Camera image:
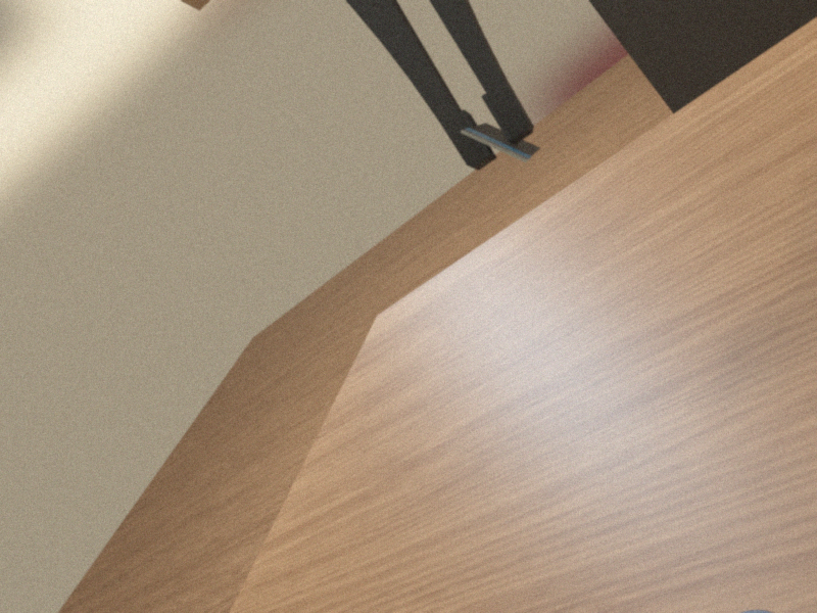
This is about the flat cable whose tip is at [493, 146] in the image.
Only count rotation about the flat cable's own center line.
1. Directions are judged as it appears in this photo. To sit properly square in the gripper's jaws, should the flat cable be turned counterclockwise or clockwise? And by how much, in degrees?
Clockwise, 31 deg
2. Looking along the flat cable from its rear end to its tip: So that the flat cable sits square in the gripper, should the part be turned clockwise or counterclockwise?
Counterclockwise
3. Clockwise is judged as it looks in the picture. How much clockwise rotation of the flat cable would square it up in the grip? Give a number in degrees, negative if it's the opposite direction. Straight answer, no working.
31
